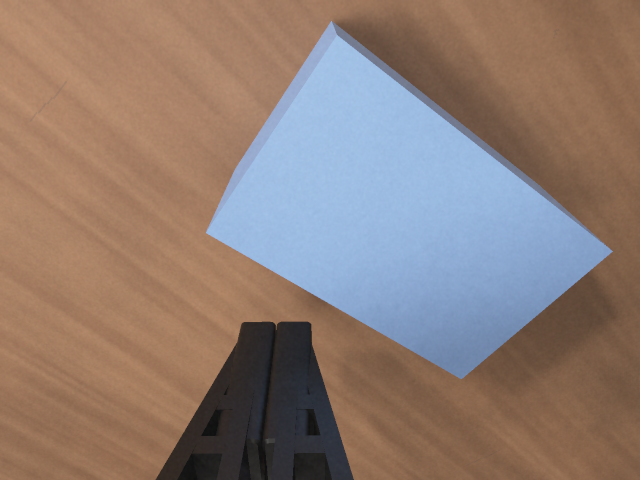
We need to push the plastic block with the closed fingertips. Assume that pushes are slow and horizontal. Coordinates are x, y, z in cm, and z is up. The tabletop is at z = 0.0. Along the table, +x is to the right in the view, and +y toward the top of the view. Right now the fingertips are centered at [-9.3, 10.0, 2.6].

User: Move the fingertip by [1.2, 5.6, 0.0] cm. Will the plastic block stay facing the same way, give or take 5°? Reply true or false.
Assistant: false

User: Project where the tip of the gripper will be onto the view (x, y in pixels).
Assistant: [333, 107]

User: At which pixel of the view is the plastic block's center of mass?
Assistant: [398, 204]

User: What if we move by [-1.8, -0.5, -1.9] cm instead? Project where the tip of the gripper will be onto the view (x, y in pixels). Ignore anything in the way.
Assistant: [218, 314]

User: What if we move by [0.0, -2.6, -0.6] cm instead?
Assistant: [283, 404]

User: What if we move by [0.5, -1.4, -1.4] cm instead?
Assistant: [300, 352]

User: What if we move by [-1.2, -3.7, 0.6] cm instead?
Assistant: [238, 469]
